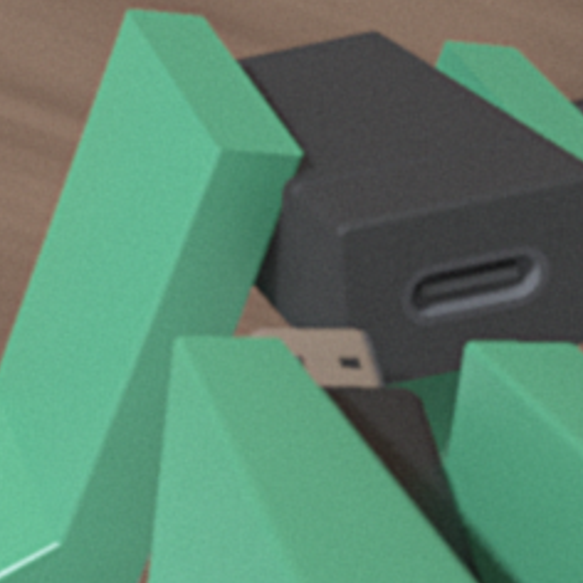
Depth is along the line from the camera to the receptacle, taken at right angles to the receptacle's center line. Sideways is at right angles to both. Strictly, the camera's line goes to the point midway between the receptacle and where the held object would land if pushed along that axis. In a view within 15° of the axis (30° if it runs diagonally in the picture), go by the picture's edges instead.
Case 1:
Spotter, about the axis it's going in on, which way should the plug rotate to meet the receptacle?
Counterclockwise

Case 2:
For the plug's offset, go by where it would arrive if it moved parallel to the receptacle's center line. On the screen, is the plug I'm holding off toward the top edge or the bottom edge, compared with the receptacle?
bottom

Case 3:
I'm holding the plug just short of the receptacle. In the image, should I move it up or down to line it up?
up

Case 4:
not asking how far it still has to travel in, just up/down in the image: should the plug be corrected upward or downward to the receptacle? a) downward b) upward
b

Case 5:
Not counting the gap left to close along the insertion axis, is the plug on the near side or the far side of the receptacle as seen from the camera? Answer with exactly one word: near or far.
near

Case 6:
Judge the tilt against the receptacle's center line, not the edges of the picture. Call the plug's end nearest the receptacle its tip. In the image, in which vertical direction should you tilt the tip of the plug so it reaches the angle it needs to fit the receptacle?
Down

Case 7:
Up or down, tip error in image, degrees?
Up 19°
